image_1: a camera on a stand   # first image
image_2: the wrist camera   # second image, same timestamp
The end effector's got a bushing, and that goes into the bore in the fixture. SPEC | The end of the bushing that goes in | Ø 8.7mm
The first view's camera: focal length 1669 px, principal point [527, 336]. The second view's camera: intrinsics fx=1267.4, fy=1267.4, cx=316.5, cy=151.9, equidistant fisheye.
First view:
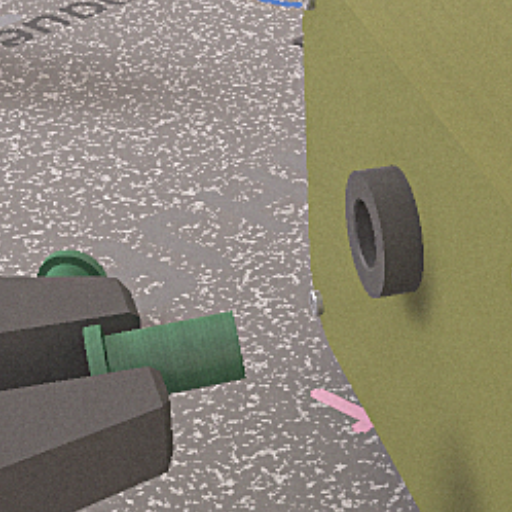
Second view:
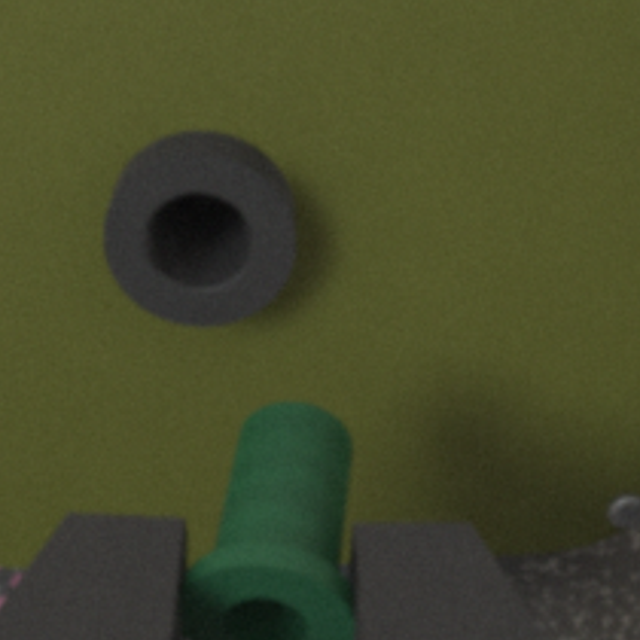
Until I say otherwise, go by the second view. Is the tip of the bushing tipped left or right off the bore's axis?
right
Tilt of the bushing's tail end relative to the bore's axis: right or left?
left
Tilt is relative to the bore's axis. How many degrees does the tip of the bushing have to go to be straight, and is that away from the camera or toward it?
7°, away from the camera
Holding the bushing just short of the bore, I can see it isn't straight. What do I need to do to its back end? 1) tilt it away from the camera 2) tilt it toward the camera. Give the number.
2
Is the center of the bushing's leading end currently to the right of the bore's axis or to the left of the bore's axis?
right
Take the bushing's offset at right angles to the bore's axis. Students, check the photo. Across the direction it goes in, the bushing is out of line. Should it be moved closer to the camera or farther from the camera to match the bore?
Closer
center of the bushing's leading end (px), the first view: [239, 344]
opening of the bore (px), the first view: [364, 234]
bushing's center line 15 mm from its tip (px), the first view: [118, 369]
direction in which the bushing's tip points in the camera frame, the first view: [0.96, -0.20, 0.19]
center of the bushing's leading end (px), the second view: [295, 445]
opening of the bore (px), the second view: [198, 243]
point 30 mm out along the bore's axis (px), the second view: [169, 444]
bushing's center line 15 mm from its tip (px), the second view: [271, 591]
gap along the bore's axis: 19.1 mm
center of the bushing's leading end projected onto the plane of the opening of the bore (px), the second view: [295, 321]
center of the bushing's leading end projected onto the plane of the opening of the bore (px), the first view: [383, 318]
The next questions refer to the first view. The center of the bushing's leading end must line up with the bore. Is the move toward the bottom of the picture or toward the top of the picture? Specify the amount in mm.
up, 11.1 mm
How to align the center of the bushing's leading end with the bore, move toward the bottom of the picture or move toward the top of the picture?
up
